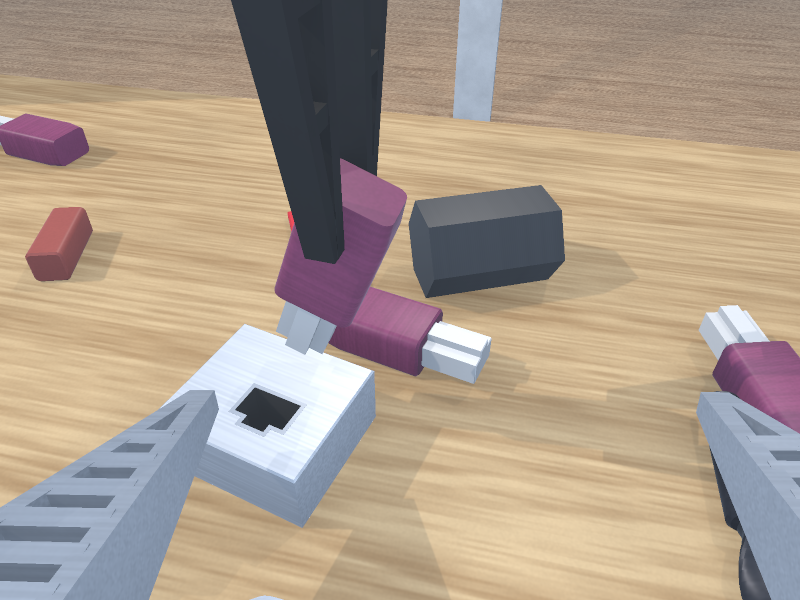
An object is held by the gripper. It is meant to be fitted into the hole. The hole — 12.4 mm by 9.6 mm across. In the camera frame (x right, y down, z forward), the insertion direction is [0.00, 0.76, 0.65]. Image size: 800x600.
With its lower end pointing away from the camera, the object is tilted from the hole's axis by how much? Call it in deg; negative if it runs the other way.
15
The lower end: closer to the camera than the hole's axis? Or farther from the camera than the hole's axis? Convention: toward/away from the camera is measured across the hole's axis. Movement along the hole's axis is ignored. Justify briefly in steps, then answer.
Lower end at [304, 333], hole at [268, 408]
Gap along the axis ≈ 8.3 mm
Pushed straight in, it lands at [308, 358]
Its miss has a component of 41.3 px farther from the camera
Scale that way ≈ 3.22 px/mm
Offset = 41.3 / 3.22 = 12.8 mm
Answer: Farther
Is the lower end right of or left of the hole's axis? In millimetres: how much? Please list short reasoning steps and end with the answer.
Lower end at [304, 333], hole at [268, 408]
Gap along the axis ≈ 8.3 mm
Pushed straight in, it lands at [308, 358]
Its miss has a component of 47.3 px right
Scale that way ≈ 4.47 px/mm
Offset = 47.3 / 4.47 = 10.6 mm
Answer: 10.6 mm right
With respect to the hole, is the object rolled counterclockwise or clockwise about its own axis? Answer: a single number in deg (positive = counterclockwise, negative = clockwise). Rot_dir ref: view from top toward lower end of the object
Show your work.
Across its lower end, its midline runs from [281, 322] to [327, 344]
Matched to the hole, that would run from [283, 319] to [325, 347]
So it's rolled about 9° counterclockwise
Answer: 9
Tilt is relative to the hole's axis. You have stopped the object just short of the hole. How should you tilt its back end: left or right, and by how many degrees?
Left, 16°
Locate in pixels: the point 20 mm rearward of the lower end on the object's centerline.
[326, 278]
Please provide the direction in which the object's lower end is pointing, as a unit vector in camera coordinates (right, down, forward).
[-0.33, 0.60, 0.73]
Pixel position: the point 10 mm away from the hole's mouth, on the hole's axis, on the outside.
[261, 376]
